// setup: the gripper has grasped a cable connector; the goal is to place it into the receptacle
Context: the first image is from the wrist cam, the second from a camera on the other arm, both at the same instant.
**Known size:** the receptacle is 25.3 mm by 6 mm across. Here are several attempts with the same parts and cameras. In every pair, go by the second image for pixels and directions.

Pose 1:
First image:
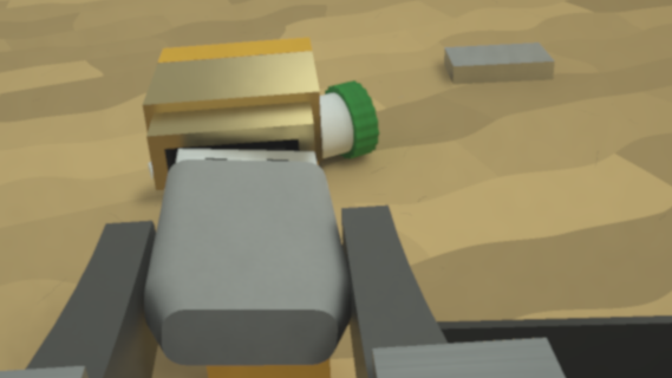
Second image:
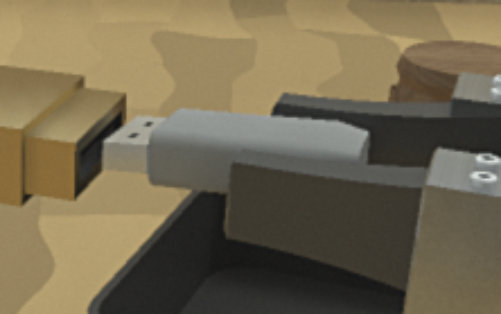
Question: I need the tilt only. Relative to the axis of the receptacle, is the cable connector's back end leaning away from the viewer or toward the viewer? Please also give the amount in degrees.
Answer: away, 1.0 degrees

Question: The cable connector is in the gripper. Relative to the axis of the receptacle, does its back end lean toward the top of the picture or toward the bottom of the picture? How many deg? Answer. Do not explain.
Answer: up, 2.7 degrees

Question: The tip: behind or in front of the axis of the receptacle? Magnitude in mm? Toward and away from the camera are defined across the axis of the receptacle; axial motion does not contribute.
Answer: behind, 2.3 mm

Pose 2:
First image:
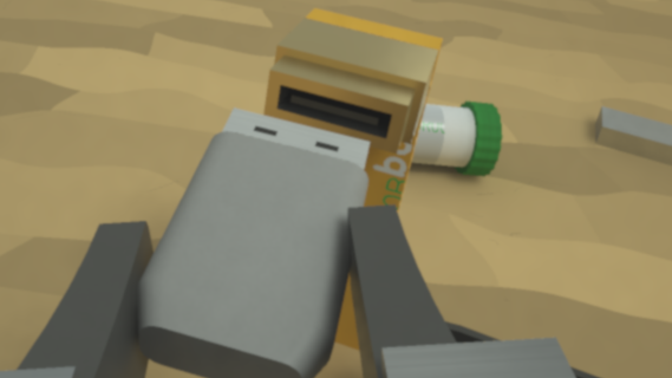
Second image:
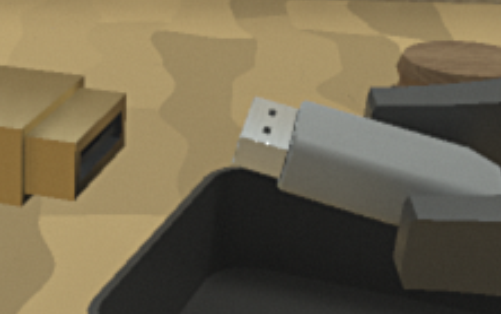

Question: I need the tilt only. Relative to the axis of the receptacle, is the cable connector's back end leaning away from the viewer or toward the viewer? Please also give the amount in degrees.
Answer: away, 10.0 degrees

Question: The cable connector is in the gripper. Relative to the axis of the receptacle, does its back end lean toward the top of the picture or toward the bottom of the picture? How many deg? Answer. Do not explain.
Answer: down, 9.2 degrees

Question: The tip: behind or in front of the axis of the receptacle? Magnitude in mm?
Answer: in front, 3.0 mm
